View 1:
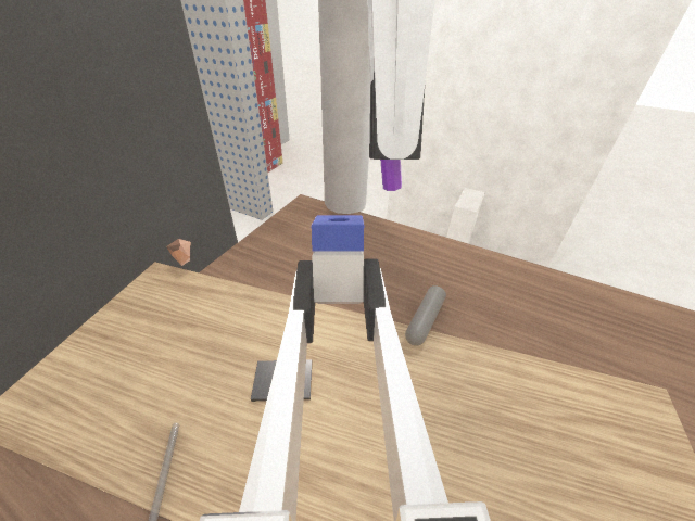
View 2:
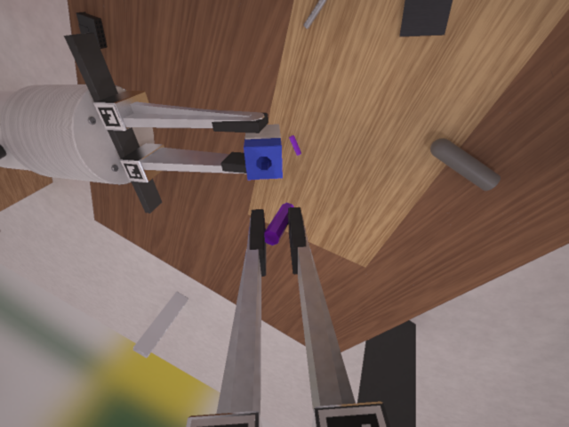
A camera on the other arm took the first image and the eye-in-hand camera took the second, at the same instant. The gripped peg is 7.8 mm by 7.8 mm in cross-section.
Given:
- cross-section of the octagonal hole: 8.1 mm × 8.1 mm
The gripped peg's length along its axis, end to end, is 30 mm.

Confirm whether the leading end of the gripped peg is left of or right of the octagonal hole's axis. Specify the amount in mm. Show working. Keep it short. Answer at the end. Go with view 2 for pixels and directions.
Tip at [288, 209], octagonal hole at [263, 163]
Gap along the axis ≈ 12.0 mm
Pushed straight in, it lands at [286, 197]
Its miss has a component of 20.8 px right
Scale that way ≈ 1.75 px/mm
Offset = 20.8 / 1.75 = 11.9 mm
Answer: Right, 11.9 mm
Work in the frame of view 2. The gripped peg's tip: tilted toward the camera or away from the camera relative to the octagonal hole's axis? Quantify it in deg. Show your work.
Tip at [288, 209]
20 mm back along its center line: [277, 227]
If it were straight, that would be at [290, 232]
The difference has a component of 4.3 px toward the camera
At about 1.5 px/mm, that's 4.3 / 1.5 = 2.9 mm
Its rear end leans asin(2.9 / 20) = 8° that way, so its tip points away from the camera
Answer: Away, 8°
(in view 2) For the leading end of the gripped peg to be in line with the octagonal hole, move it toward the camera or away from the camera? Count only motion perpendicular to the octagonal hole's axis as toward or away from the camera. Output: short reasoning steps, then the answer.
View 2: tip at [288, 209], octagonal hole at [263, 163]
View 1: tip at [392, 186], octagonal hole at [338, 219]
Let g be the gap along the axis, d the offset away from view 2's camera, and s the offset to the right in view 2
s ≈ 11.9 mm
In view 2 it looks 24.9 mm out along the axis: 0.46 g + 0.88 d - 0.07 s = 24.9
In view 1 it looks 13.8 mm out along the axis: 0.98 g - 0.01 d + 0.18 s = 13.8
Solving: g = 12.1 mm, d = 22.9 mm
Answer: Toward
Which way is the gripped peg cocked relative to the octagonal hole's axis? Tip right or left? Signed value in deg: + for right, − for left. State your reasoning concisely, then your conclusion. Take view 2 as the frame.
Tip at [288, 209]
20 mm back along its center line: [277, 227]
If it were straight, that would be at [290, 232]
The difference has a component of 13.2 px left
At about 1.98 px/mm, that's 13.2 / 1.98 = 6.7 mm
Its rear end leans asin(6.7 / 20) = 20° that way, so its tip points right
Answer: 20
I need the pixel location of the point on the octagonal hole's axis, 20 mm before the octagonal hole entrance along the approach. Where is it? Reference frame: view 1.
[338, 168]
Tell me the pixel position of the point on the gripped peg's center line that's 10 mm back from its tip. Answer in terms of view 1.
[390, 164]
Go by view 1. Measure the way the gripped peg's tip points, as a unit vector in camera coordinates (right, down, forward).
[0.14, 0.79, 0.59]
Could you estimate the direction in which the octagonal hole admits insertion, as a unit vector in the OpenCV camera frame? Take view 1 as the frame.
[0.00, 0.96, 0.30]
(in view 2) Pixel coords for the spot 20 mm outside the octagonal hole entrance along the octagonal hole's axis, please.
[263, 182]
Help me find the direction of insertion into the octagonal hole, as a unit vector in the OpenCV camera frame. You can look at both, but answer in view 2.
[-0.06, -0.61, 0.79]
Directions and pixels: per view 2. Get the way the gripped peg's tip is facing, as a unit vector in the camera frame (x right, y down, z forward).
[0.28, -0.47, 0.83]
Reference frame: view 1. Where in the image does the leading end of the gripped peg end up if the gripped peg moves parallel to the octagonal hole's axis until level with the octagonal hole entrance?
[391, 214]
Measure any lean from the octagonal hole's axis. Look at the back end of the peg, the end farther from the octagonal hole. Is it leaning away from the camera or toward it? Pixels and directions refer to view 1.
Toward it
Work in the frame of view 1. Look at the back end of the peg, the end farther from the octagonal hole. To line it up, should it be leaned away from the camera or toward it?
Away
